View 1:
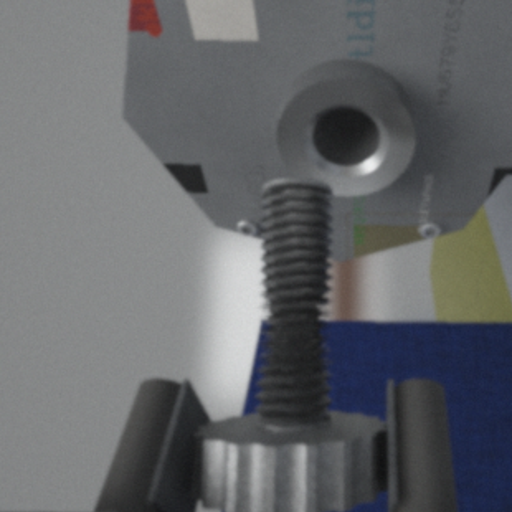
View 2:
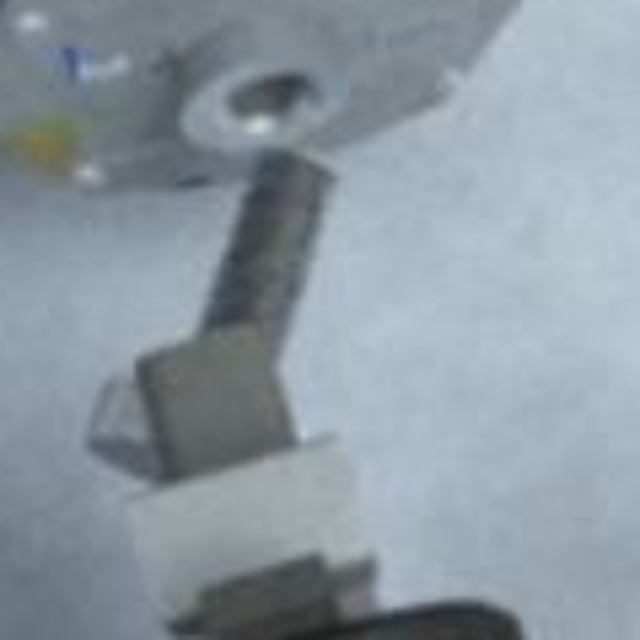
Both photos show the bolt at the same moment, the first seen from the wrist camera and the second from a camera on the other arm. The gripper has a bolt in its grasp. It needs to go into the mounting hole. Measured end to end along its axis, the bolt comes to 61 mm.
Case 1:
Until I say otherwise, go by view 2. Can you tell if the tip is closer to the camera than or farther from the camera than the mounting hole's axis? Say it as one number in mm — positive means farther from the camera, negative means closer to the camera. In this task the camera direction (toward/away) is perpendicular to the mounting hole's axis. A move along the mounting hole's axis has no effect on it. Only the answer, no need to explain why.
-10

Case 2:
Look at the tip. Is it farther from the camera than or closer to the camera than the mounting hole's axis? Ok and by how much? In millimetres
10 mm closer

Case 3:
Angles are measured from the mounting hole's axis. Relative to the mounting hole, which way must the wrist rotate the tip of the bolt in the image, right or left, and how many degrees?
Left, 33 degrees

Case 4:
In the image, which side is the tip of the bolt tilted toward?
Right

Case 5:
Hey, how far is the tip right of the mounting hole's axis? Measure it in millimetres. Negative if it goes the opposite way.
2

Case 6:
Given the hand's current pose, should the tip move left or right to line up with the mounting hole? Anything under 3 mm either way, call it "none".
none
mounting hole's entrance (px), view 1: [346, 143]
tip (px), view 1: [298, 188]
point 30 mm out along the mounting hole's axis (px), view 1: [341, 226]
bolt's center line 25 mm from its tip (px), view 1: [296, 301]
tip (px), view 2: [300, 165]
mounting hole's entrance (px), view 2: [269, 104]
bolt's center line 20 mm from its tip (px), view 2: [266, 263]
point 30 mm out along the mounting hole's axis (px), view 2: [313, 242]
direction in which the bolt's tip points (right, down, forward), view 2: [0.28, -0.91, 0.30]
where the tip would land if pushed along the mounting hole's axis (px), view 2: [271, 76]
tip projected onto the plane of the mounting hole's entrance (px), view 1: [305, 139]

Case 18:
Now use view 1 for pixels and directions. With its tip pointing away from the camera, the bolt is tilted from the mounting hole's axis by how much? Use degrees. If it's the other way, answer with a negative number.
-33
